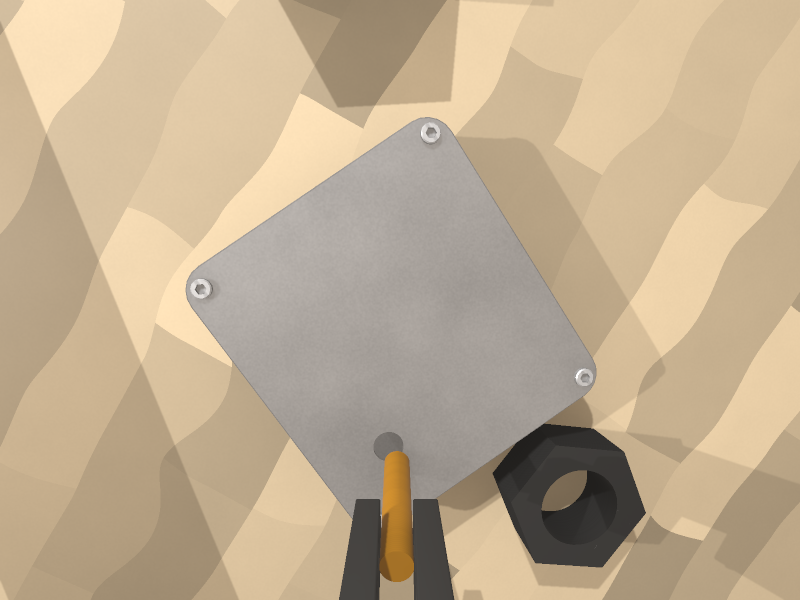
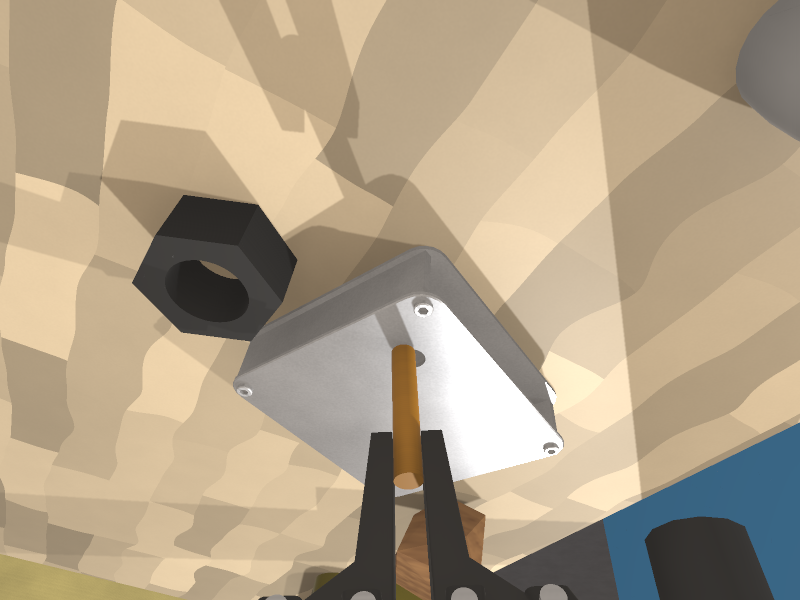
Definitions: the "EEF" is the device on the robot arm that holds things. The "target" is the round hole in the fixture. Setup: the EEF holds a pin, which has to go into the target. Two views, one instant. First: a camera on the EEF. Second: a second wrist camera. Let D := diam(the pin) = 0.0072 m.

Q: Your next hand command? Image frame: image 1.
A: Tilt the pin's back end 7 deg right and 3 deg towards the camera, pivoting on its tip. Shift the pin 0.13 cm left and 0.47 cm towards the camera. Then push it straight in.
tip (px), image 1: [397, 462]
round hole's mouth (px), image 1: [388, 446]
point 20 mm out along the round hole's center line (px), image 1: [395, 477]
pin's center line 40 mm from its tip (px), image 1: [396, 555]
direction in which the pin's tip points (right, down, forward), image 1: [0.00, -0.19, 0.98]
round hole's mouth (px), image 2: [411, 358]
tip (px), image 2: [403, 352]
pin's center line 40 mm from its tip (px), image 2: [408, 468]
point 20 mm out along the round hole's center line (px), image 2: [406, 412]
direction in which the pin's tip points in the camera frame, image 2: [-0.02, -0.63, 0.78]
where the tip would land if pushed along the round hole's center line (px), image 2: [403, 349]
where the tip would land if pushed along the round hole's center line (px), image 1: [396, 460]
